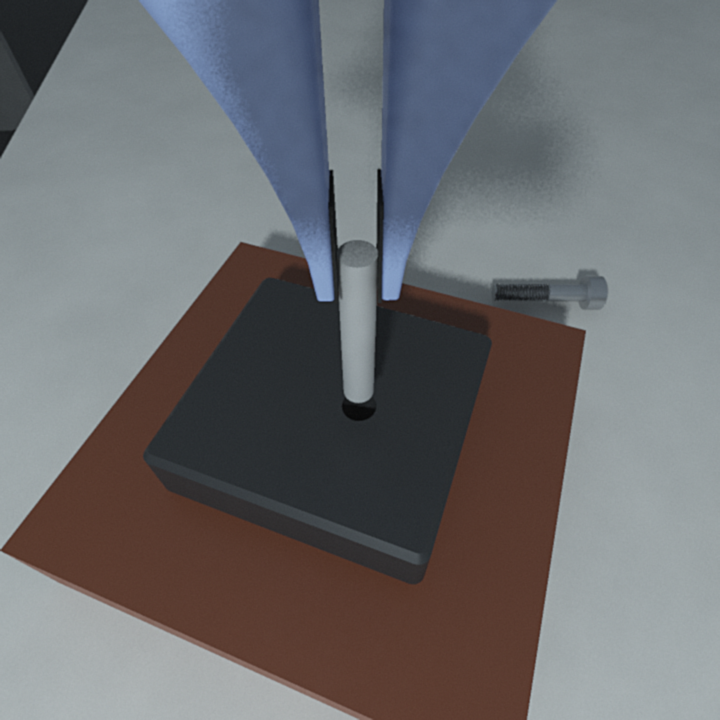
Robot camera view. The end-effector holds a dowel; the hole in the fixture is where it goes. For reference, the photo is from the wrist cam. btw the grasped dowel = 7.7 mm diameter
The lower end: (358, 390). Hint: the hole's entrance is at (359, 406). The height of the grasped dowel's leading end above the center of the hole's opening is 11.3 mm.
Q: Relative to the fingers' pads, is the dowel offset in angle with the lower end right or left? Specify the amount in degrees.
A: 1° left

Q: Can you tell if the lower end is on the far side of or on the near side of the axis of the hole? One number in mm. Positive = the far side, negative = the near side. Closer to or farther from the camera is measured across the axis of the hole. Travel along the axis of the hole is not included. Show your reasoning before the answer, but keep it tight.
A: Lower end at (358, 390), hole at (359, 406)
Gap along the axis ≈ 11.3 mm
Pushed straight in, it lands at (359, 412)
Its miss has a component of 6.8 px to the near side
Scale that way ≈ 3.1 px/mm
Offset = 6.8 / 3.1 = 2.2 mm
Answer: -2.2
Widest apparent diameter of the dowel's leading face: 30 px
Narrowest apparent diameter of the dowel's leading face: 25 px
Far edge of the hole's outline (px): (358, 391)
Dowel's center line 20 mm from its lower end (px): (358, 341)
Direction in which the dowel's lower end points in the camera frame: [0.00, 0.60, 0.80]
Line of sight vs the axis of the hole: 32°
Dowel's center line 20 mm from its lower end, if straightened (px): (357, 341)
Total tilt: 1°
